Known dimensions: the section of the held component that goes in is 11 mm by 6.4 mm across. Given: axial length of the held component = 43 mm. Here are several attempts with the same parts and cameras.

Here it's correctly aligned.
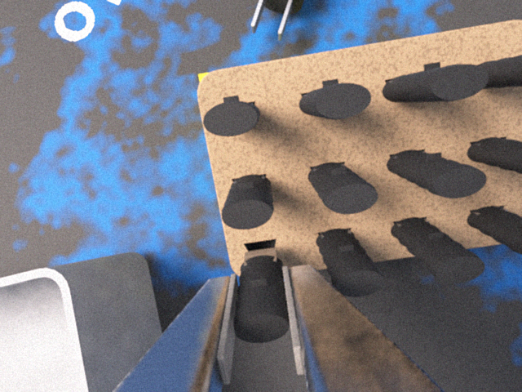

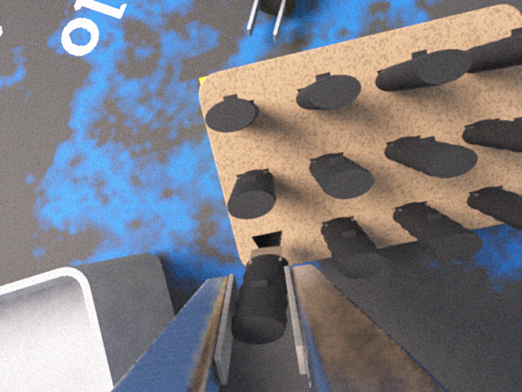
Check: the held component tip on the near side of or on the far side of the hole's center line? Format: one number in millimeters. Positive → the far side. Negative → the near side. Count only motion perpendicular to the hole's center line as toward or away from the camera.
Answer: 0.1

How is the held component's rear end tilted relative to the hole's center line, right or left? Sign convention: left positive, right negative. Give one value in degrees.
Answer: 4

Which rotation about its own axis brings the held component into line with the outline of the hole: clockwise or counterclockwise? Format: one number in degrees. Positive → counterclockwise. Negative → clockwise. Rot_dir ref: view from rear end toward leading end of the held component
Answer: 4

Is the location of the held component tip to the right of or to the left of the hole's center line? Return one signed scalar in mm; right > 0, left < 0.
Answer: 0.0

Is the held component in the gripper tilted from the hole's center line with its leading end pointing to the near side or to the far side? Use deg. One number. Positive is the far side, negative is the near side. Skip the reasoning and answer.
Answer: -3
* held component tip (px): (269, 252)
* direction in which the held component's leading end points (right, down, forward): [0.09, -0.30, 0.95]

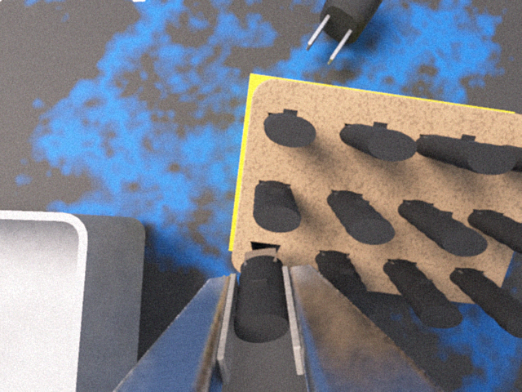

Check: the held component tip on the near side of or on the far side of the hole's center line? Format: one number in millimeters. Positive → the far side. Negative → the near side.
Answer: -3.8

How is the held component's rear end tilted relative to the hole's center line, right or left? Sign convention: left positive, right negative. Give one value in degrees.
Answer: 0

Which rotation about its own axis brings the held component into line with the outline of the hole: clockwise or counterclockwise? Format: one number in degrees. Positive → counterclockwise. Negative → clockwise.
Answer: -16

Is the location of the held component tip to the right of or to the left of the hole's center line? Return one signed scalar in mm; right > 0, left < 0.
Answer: -1.1

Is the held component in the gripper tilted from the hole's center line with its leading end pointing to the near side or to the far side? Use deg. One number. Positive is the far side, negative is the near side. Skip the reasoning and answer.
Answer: 0
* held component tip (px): (261, 254)
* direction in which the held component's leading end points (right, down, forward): [0.00, -0.26, 0.97]
